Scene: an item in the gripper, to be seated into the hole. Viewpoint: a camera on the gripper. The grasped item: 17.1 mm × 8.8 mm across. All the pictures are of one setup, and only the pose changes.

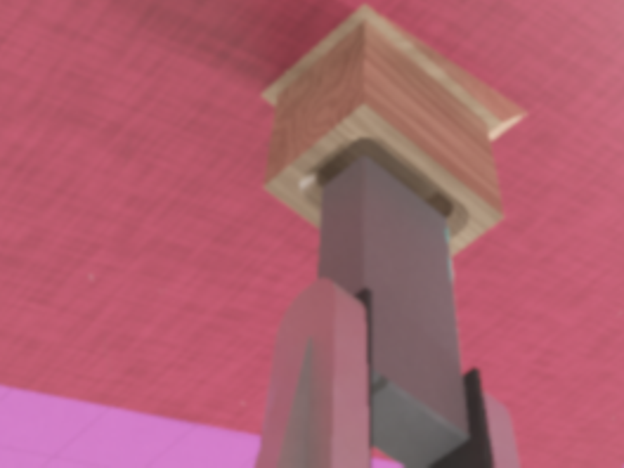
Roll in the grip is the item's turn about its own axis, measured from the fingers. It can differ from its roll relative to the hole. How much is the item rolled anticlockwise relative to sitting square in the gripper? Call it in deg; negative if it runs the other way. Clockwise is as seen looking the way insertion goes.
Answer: 0.0
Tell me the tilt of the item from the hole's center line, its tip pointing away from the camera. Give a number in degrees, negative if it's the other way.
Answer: 0.0
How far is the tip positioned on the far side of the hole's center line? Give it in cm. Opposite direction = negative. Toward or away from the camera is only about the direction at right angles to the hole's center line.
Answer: 0.00
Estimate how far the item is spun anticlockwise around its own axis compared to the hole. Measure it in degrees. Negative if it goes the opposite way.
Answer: 0.0

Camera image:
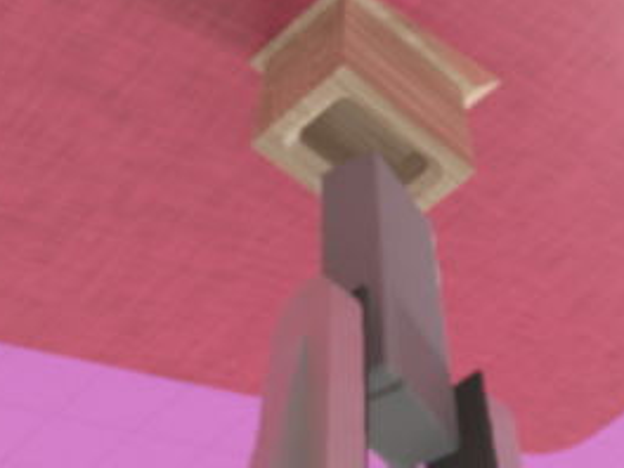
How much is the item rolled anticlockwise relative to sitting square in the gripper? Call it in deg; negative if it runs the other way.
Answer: -14.7
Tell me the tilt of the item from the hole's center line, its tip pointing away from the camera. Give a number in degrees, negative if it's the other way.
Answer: -1.4
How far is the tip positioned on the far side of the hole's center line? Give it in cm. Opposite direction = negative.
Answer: -0.18
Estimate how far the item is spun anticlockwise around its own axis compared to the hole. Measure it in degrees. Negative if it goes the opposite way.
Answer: -14.7

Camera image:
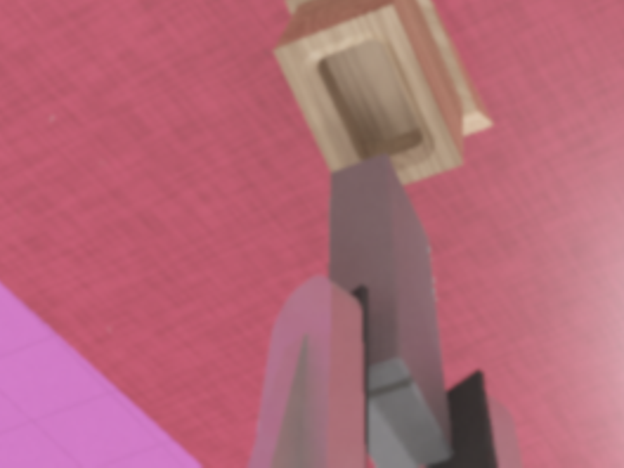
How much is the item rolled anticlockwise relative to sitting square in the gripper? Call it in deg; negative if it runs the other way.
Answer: -23.3
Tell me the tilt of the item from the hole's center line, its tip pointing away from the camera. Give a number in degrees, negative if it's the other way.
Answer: -9.3
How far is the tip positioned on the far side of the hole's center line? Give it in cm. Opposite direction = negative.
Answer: 0.71
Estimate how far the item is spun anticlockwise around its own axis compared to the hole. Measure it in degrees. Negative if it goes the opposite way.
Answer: -2.0

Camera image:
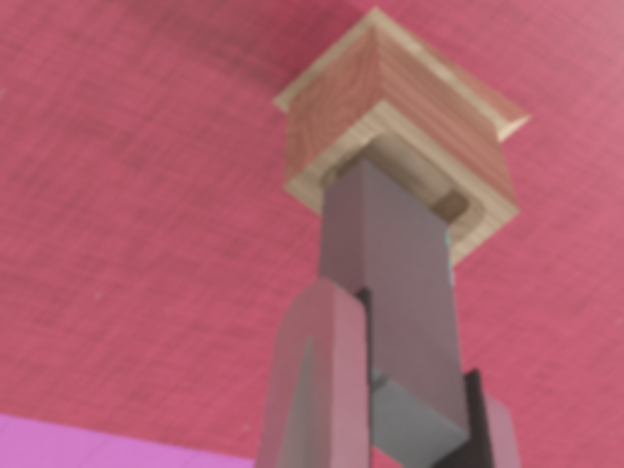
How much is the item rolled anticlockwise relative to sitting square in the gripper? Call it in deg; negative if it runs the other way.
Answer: 0.0
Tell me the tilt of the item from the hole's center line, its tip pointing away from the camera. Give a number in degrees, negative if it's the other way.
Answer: -0.6
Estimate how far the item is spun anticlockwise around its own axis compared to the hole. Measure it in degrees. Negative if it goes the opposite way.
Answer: 0.0

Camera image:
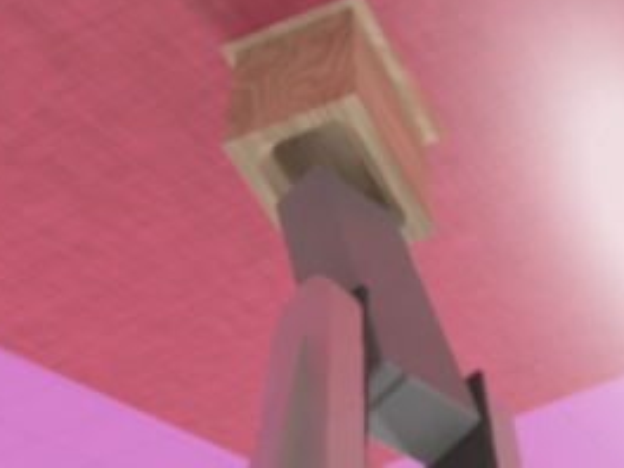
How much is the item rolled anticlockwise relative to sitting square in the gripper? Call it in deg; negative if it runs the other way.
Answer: -1.3
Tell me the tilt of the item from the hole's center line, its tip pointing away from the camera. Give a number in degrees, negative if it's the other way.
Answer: 3.8
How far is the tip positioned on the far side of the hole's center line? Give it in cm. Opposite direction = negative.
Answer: 0.21
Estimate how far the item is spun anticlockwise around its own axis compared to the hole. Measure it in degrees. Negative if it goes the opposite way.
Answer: 18.4

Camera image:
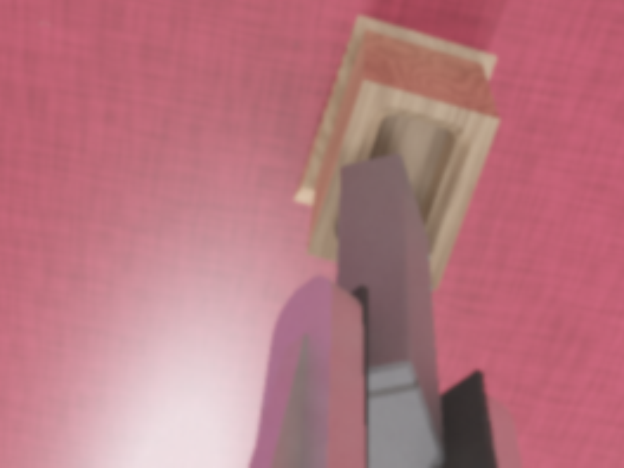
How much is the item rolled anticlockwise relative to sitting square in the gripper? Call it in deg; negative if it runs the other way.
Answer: -30.4
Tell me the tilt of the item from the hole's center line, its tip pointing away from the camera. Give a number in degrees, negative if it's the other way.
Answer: -12.7
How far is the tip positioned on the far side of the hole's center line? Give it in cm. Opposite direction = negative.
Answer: 0.12
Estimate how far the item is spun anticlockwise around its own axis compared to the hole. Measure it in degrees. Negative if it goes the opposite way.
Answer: 32.1

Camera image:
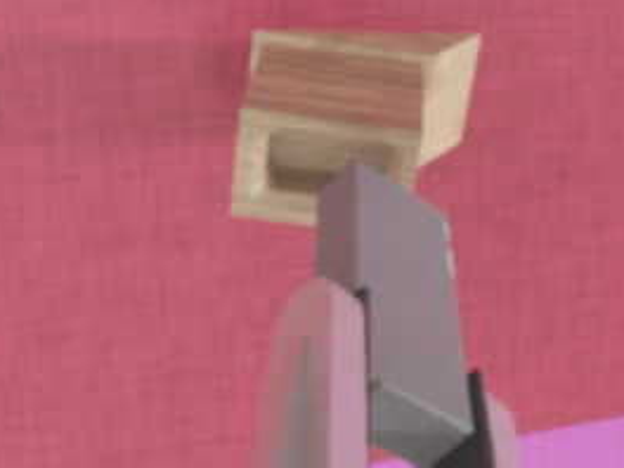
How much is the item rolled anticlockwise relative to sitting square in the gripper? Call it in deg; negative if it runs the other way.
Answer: 6.5
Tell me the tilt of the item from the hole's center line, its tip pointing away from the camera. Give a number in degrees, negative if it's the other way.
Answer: -4.1
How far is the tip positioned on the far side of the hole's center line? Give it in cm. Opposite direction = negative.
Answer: -0.61
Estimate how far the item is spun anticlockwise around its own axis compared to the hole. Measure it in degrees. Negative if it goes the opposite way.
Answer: -31.0
